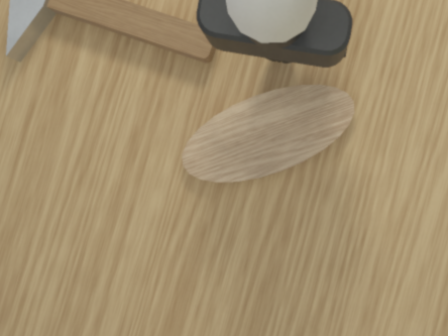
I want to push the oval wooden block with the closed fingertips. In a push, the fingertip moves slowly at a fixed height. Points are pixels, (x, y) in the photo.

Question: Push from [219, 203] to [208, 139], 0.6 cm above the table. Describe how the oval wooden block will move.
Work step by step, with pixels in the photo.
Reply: In the photo, it goes mostly up.
The center of mass is at [268, 133].
The push's line passes left of the center of mass.
Pushing up, left of the center of mass, turns it clockwise.
Answer: It slides, and turns clockwise by about 25° (seen from above).
